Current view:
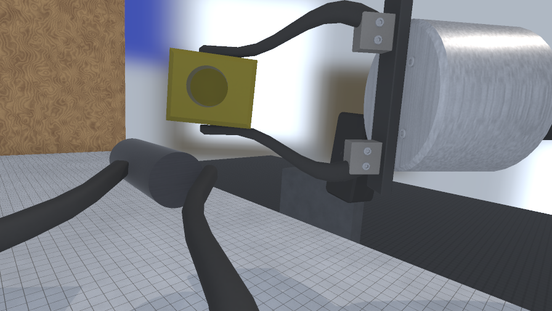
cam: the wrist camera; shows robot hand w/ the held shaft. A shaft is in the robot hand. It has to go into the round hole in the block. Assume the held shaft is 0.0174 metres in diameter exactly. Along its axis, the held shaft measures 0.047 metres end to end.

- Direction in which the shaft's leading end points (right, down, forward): [-0.65, -0.13, 0.75]
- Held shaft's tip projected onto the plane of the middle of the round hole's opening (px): (136, 156)
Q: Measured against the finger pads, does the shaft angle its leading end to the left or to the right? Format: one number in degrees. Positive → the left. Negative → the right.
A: 43
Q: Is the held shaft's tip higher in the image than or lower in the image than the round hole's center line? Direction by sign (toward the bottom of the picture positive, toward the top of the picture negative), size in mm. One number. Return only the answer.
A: 30
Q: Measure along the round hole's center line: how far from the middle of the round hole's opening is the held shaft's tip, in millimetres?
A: Hard to tell from nearly end-on: about 2 to 17 mm. A look from the side would help.
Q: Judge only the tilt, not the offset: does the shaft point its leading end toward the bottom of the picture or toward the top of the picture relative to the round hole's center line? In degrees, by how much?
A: Down, 1 degree
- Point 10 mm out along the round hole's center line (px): (205, 85)
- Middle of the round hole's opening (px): (207, 86)
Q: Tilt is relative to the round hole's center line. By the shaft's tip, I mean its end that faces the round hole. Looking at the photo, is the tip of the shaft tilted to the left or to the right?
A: To the left.
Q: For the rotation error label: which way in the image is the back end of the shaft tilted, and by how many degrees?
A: Right, 32°
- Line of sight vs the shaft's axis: 18 degrees
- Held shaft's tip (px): (132, 158)
